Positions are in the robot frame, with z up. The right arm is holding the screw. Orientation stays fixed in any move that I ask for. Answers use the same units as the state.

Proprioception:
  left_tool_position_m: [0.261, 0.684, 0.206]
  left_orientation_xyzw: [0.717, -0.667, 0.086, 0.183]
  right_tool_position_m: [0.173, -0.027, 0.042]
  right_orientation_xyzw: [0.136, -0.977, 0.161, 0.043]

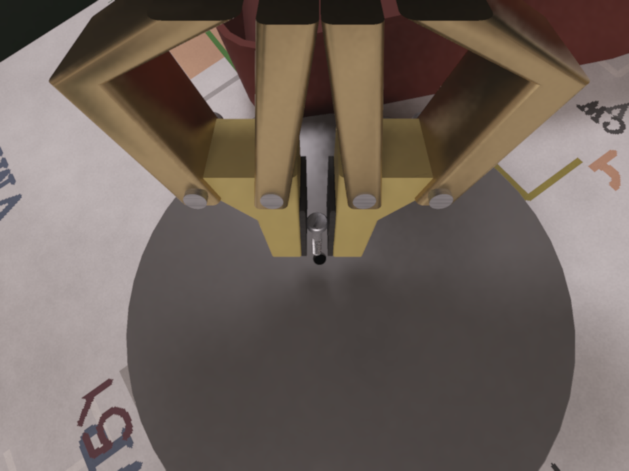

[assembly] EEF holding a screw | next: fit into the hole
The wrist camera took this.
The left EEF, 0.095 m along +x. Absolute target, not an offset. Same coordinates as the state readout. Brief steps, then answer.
Now at [0.261, 0.684, 0.206]
Move by [0.095, 0.000, 0.000]
x: 0.261 + 0.095 = 0.356
y: 0.684 + 0.000 = 0.684
z: 0.206 + 0.000 = 0.206
Answer: [0.356, 0.684, 0.206]
